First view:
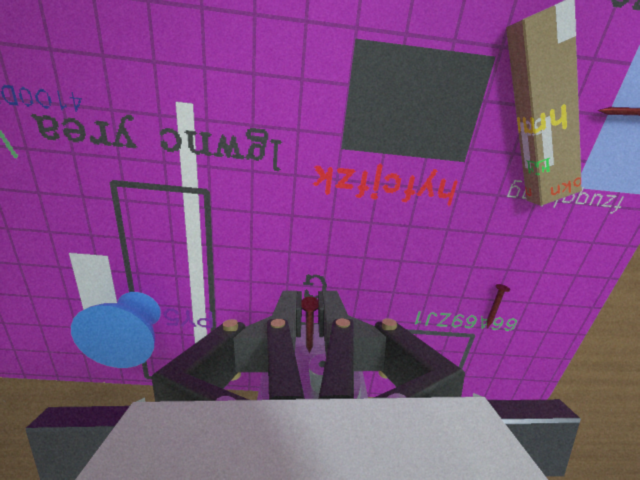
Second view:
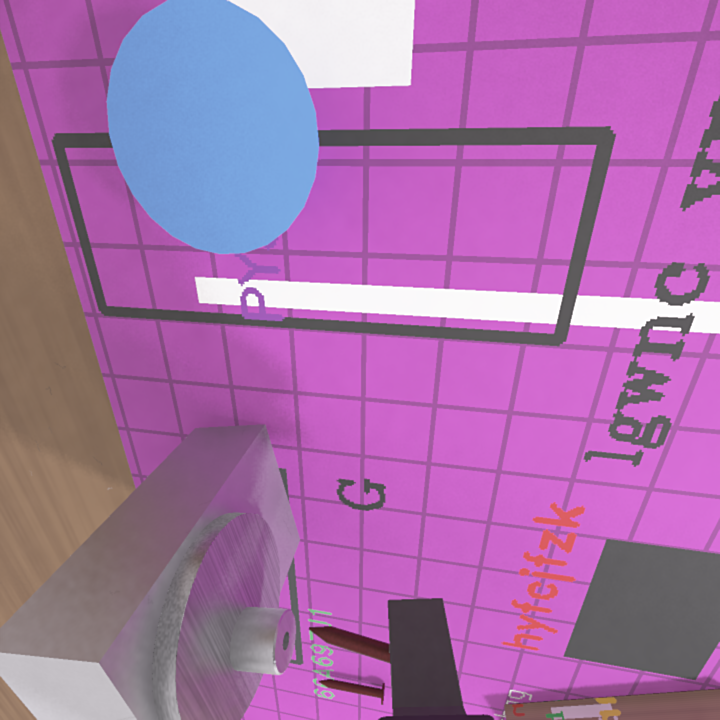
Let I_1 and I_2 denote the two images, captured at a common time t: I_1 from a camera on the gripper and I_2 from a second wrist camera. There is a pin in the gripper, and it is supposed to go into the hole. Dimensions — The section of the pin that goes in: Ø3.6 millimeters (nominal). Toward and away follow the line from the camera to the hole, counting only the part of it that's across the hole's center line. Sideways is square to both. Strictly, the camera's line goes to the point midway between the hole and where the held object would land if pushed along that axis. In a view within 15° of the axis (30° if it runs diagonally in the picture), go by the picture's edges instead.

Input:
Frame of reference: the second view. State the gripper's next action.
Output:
Swing the pin's rear end 10° up in the image, pivoting on its tip. Move the pin 2.9 mm down in the image and 4.9 mm farther from the camera. Then guide it straight in.
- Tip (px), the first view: (309, 352)
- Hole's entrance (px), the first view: (322, 364)
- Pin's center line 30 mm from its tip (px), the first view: (309, 305)
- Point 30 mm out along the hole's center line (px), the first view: (318, 312)
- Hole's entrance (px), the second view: (286, 640)
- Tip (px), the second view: (309, 628)
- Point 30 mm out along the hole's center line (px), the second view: (404, 650)
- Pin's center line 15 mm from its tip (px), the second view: (367, 646)
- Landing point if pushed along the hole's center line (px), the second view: (280, 626)
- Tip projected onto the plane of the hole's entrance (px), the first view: (310, 364)
